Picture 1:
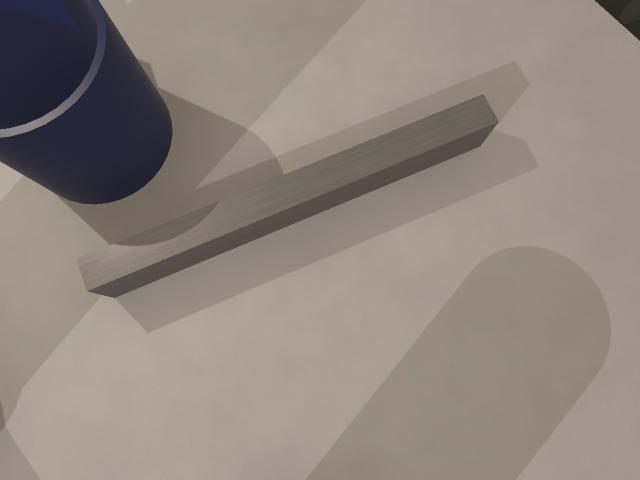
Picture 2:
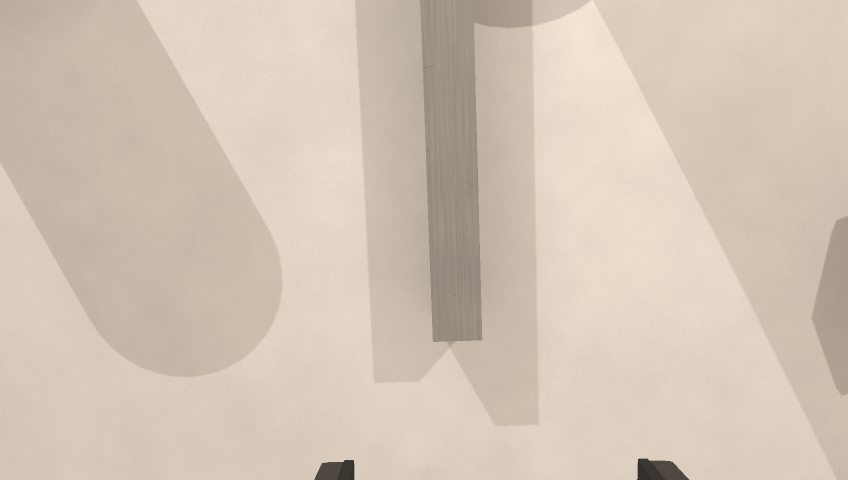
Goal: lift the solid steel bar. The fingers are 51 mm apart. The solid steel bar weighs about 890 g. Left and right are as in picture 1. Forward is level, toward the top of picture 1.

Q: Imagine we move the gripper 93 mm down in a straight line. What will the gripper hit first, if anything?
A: Nothing
